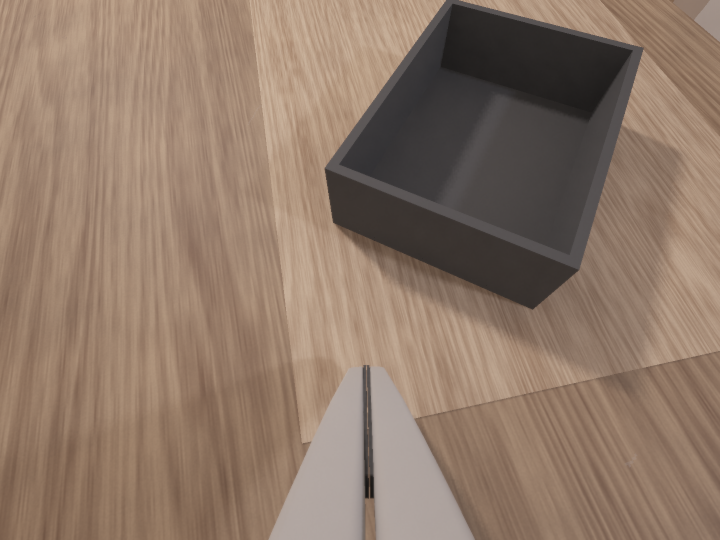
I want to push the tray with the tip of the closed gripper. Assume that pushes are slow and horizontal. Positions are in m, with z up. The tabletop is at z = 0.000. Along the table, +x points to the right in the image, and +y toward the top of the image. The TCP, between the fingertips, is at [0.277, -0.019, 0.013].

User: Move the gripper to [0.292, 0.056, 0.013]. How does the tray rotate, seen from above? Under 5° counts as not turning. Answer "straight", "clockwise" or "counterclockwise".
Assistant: clockwise

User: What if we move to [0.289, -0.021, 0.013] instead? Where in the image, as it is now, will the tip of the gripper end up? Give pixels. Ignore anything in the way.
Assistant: [399, 379]

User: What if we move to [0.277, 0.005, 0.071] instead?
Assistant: [364, 222]

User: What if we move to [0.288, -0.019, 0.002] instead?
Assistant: [395, 379]

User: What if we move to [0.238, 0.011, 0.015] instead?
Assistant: [262, 291]

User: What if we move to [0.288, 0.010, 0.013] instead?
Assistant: [394, 295]
